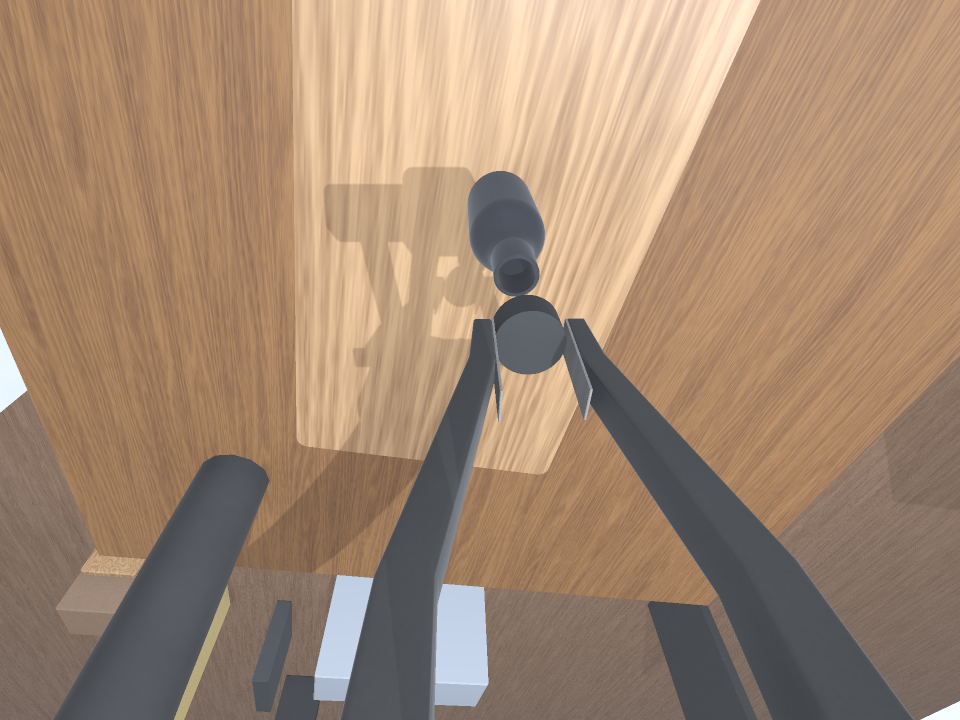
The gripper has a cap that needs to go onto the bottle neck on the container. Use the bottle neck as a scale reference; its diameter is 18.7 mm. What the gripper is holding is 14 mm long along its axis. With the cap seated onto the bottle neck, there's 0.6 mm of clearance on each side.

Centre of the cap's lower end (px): (525, 325)
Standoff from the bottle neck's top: 30.8 mm
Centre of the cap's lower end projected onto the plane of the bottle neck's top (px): (516, 286)
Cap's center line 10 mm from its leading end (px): (528, 338)
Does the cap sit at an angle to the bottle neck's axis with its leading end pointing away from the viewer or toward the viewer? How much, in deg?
5.1 degrees away
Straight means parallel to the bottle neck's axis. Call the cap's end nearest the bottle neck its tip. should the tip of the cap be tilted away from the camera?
no
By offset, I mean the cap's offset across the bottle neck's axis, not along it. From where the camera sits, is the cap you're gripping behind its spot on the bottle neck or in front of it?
Behind
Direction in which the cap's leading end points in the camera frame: [-0.03, -0.51, 0.86]
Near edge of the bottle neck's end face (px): (511, 255)
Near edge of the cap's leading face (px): (518, 295)
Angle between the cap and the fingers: 7.0 degrees
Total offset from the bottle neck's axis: 4.6 mm
